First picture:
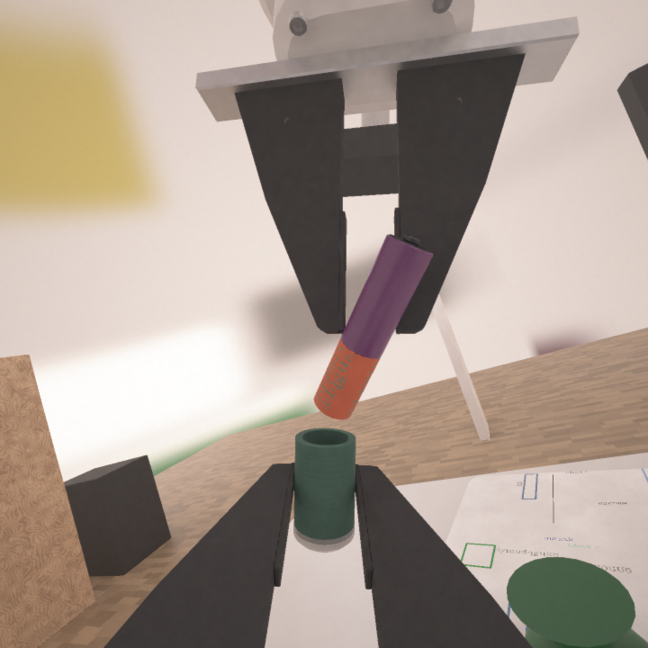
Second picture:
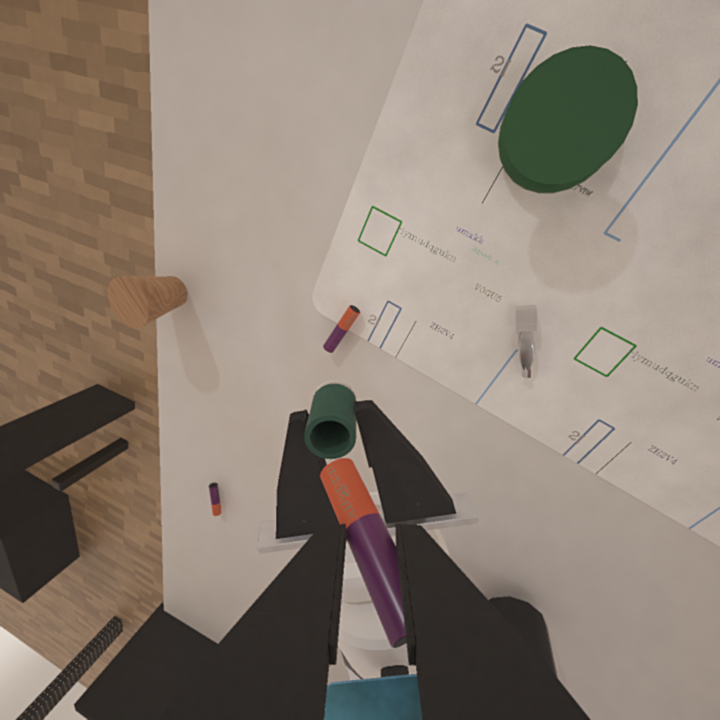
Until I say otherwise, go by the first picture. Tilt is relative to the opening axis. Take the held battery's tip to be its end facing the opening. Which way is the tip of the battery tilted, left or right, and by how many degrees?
Left, 21 degrees
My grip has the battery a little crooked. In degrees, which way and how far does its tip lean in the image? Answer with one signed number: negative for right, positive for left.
21°
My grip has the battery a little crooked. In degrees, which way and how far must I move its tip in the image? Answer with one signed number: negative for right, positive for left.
-21°
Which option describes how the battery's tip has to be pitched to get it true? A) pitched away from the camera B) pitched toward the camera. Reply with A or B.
B
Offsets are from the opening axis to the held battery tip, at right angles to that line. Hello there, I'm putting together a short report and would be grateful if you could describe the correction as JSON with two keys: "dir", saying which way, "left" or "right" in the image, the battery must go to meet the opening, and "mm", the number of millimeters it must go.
{"dir": "left", "mm": 1.6}
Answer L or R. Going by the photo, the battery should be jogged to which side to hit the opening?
L
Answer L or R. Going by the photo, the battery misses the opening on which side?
R
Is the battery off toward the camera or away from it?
toward
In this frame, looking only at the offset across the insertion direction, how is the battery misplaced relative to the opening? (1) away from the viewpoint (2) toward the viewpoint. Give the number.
2
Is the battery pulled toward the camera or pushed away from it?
pulled
